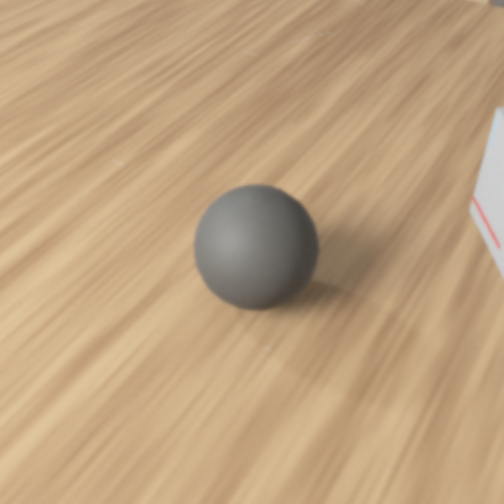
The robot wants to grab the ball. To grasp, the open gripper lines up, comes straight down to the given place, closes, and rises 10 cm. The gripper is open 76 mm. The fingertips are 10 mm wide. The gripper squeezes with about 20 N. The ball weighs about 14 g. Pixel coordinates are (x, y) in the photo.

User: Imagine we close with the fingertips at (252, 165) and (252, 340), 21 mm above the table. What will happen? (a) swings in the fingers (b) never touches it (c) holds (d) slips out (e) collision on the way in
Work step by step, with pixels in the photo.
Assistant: Way in: clear.
The fingers overlap it by 15 mm from their tips.
Width at the pads: 34 mm
Once gripped, the pads press on it about 10° from head-on.
Weight: about 14 g
Center of mass: (256, 247), 1 mm horizontally from the middle of where it's gripped
The pads can hold that.
Answer: c
